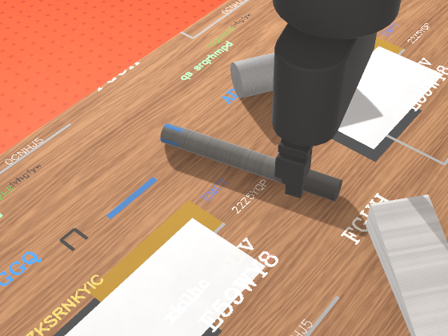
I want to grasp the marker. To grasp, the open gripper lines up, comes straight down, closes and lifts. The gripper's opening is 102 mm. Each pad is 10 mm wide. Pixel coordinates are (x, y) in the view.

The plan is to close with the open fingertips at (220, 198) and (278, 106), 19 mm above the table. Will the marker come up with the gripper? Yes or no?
No
